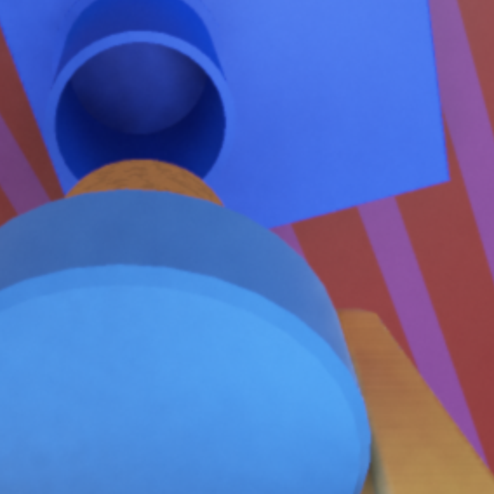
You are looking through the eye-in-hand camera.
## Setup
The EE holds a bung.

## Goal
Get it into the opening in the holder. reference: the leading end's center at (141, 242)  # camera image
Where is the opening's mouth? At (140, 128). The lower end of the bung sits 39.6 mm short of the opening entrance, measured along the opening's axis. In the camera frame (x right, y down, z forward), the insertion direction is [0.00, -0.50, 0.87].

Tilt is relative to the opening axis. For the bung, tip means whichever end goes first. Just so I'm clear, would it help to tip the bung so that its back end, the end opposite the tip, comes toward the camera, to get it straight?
Yes
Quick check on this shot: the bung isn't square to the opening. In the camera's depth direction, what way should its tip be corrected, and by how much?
Away from the camera, 2.7°
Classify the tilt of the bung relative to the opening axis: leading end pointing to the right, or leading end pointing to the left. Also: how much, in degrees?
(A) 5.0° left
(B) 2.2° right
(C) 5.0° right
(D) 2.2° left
B
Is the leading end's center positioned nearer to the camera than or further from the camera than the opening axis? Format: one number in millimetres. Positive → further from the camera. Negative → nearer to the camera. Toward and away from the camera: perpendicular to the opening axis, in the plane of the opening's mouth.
0.0
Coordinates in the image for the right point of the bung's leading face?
(232, 241)
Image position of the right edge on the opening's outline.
(225, 126)
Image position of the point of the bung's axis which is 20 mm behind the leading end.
(136, 346)
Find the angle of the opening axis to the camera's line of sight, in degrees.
19.6°
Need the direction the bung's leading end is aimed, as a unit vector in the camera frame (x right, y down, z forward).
[0.04, -0.54, 0.84]
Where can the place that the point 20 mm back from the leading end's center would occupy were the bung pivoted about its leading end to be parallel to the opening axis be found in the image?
(143, 338)
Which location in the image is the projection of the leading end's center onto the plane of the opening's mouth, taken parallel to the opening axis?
(139, 127)
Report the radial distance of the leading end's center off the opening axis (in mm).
0.1 mm
